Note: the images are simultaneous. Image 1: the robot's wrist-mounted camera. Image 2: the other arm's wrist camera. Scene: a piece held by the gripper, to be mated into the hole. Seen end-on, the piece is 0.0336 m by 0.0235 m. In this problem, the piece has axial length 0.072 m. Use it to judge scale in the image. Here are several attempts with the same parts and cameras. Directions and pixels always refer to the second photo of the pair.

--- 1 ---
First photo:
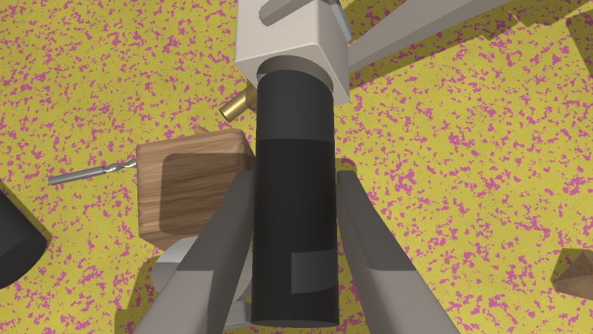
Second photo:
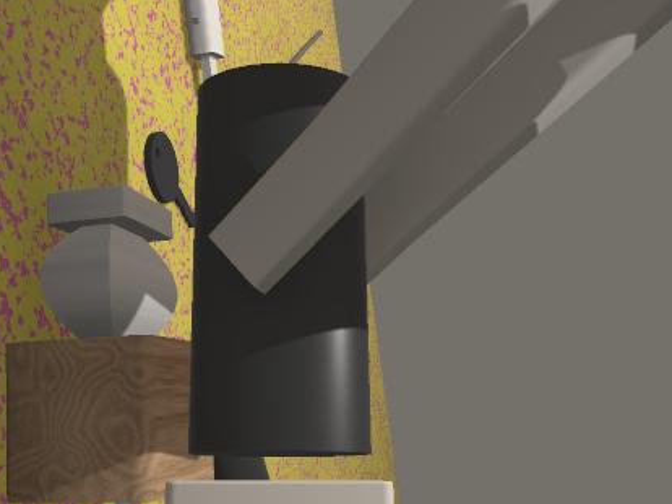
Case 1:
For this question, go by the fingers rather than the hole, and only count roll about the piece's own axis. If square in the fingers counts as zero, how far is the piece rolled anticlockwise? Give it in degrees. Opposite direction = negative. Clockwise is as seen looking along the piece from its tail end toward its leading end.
21
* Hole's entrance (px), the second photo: (279,481)
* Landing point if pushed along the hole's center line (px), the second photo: (279,481)

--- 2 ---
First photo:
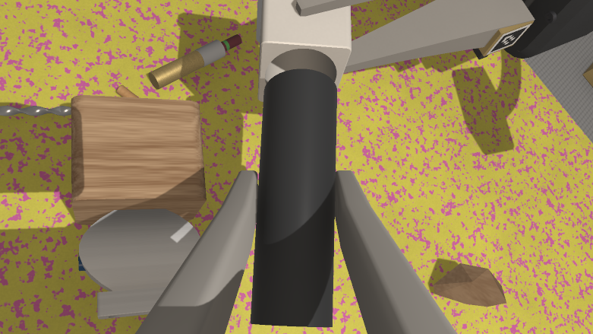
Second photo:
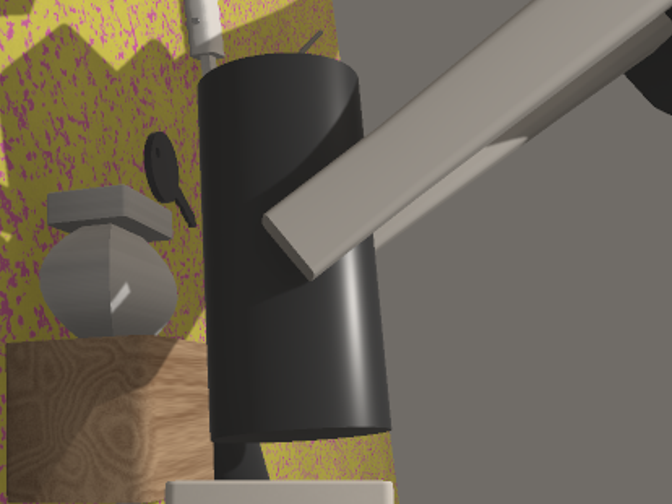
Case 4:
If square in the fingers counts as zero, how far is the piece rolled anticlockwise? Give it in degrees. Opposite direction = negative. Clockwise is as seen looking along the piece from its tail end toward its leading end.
-6
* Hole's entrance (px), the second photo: (279,481)
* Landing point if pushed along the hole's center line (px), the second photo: (301,482)

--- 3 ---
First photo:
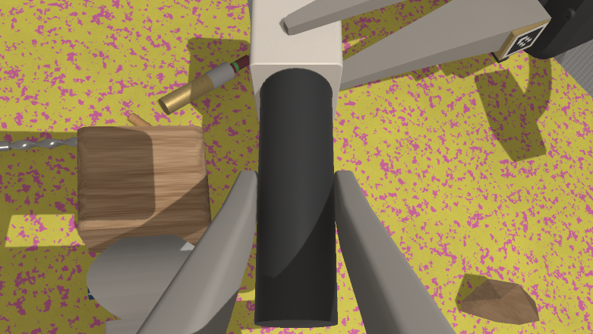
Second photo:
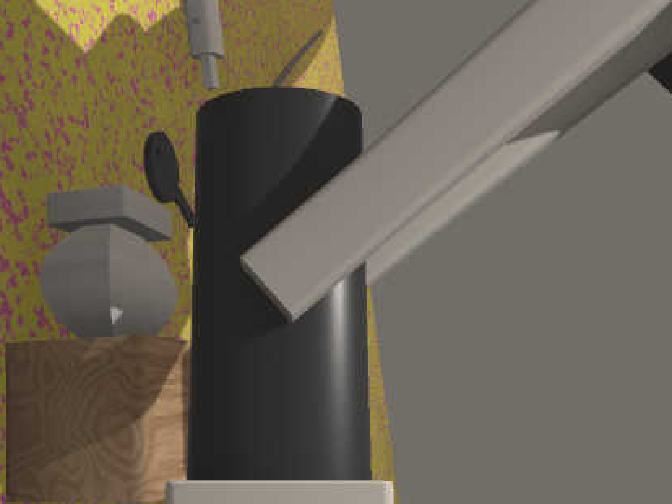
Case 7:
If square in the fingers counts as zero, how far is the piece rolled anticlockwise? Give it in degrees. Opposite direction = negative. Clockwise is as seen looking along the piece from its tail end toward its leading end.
0
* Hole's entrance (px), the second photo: (279,481)
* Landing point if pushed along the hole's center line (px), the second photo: (279,481)
